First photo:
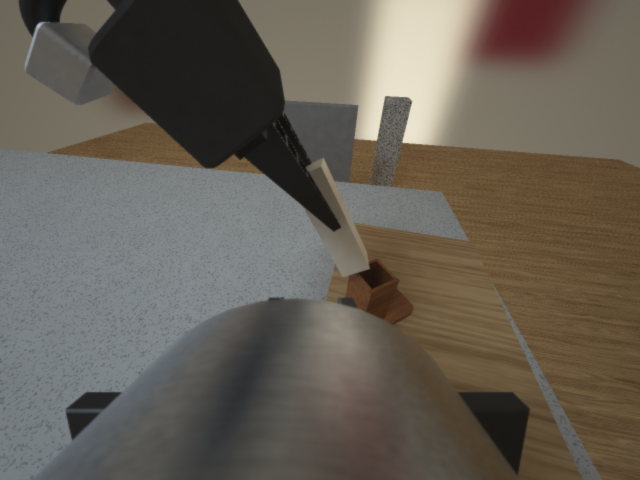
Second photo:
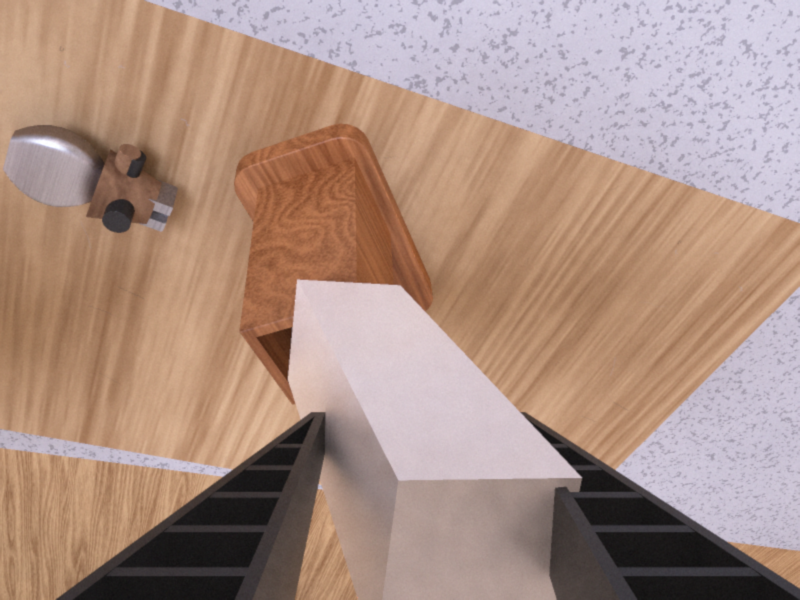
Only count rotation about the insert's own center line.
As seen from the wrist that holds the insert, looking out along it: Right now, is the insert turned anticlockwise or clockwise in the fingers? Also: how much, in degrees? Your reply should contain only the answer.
Clockwise, 7.3°

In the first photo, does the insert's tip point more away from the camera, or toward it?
Away

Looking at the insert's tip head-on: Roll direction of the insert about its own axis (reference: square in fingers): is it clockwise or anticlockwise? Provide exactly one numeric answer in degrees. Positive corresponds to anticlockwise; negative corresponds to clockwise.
7.3
